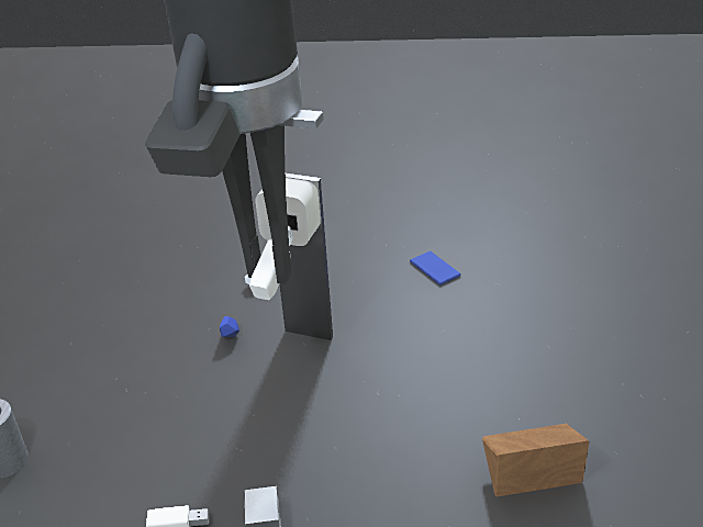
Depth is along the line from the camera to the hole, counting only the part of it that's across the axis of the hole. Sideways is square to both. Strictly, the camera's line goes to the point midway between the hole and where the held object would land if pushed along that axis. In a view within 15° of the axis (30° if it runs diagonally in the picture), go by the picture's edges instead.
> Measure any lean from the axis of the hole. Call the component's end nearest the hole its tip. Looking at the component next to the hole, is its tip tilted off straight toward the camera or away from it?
Its tip is tilted off toward the camera.
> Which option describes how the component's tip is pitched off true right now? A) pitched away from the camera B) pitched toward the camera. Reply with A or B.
B
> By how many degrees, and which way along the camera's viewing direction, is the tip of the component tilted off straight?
16° toward the camera
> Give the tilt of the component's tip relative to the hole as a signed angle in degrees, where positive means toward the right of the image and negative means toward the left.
-10°
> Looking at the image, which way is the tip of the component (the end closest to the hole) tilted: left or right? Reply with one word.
left
